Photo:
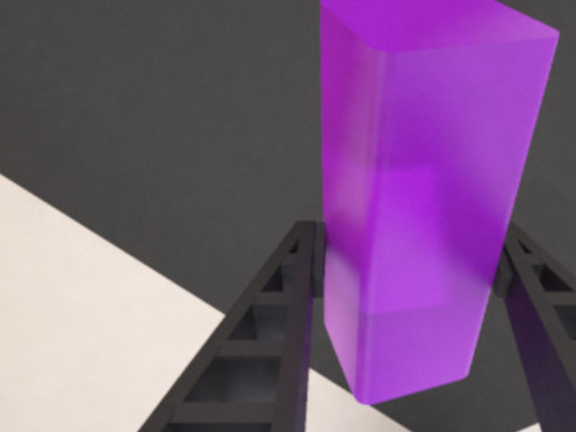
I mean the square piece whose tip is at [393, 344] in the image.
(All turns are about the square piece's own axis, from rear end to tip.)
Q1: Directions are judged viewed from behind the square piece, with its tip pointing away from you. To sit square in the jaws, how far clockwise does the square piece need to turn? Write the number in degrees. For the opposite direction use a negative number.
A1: 18.4
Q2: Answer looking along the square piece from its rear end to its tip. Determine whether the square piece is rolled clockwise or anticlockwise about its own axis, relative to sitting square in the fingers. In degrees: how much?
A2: anticlockwise, 18.4°
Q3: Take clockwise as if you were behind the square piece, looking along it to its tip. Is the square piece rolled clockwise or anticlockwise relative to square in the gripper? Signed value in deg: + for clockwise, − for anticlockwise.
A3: -18.4
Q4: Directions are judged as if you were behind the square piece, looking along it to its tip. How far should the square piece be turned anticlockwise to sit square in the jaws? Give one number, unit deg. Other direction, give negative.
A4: -18.4
